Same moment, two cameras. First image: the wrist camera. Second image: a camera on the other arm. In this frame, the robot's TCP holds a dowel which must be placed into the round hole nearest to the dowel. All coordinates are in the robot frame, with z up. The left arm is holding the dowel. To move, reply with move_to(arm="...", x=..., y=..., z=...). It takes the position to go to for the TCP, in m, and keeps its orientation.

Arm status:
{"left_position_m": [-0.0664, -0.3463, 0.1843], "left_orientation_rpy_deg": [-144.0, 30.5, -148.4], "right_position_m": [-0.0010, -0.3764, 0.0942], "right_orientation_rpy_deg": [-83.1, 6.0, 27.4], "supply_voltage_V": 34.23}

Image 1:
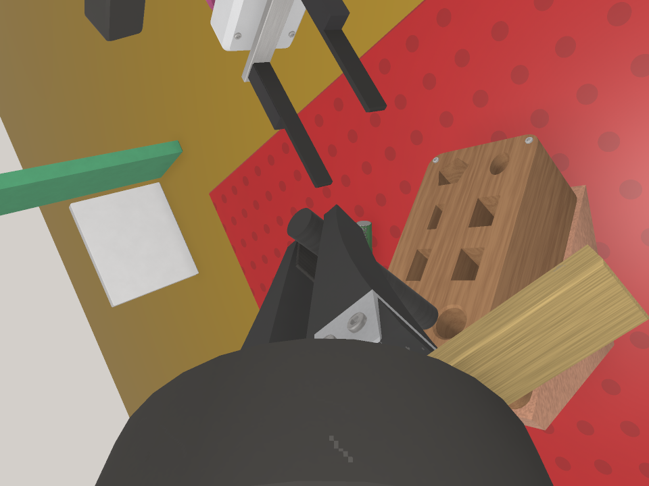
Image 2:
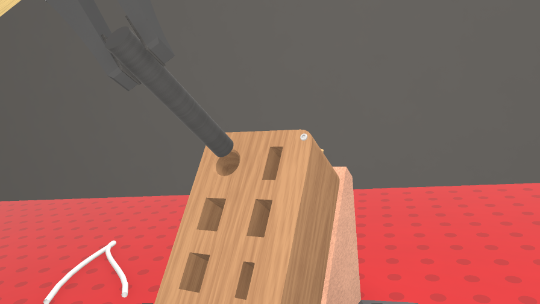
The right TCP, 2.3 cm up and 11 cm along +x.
move_to(arm="right", x=0.1090, y=-0.3764, z=0.1172)

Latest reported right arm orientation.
[-83.1, 6.0, 27.4]
